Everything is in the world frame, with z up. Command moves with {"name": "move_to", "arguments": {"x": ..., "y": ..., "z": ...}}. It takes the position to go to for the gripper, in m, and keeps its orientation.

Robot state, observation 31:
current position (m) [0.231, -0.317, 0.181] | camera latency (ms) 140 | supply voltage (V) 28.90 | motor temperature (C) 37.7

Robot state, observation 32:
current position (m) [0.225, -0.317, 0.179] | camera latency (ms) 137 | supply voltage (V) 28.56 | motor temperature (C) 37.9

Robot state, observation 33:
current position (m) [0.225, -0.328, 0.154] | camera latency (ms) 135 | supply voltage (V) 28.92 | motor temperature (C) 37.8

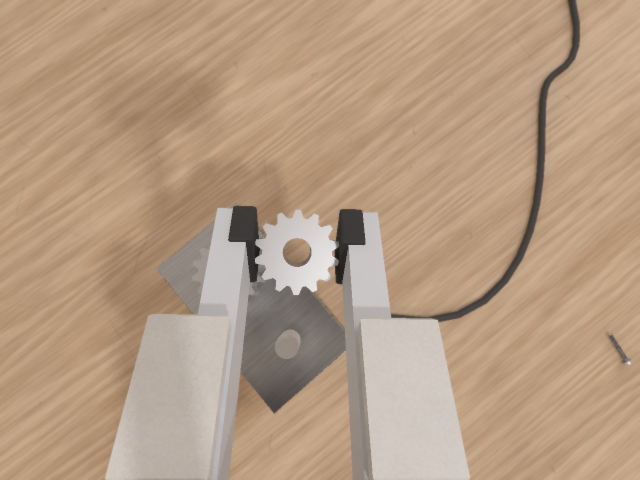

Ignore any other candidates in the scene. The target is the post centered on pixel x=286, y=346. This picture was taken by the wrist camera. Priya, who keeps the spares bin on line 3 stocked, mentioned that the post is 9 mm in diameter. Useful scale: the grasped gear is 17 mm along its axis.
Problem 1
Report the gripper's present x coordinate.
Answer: 0.225 m
